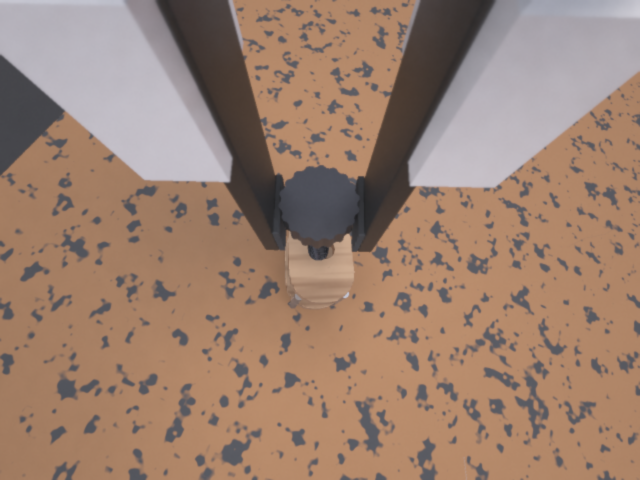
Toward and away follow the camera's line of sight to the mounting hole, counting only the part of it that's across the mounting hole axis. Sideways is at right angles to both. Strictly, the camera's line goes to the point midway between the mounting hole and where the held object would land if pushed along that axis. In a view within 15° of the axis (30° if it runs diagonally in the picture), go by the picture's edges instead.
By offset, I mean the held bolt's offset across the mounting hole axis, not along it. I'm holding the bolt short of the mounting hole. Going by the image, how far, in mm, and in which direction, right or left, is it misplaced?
2 mm, left
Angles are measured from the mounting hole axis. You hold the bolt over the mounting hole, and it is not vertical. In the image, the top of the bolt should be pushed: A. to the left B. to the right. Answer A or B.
B
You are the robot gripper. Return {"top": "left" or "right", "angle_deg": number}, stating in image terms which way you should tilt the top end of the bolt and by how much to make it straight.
{"top": "right", "angle_deg": 6}
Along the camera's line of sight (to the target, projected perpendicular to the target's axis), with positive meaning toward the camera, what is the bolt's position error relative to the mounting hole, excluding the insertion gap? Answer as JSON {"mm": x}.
{"mm": 5}
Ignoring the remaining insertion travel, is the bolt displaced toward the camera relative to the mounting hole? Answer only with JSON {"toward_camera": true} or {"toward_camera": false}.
{"toward_camera": true}
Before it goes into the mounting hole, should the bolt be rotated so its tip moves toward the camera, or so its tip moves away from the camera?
It should be rotated so its tip moves toward the camera.
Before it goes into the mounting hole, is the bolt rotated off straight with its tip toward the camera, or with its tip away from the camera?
It's rotated with its tip away from the camera.
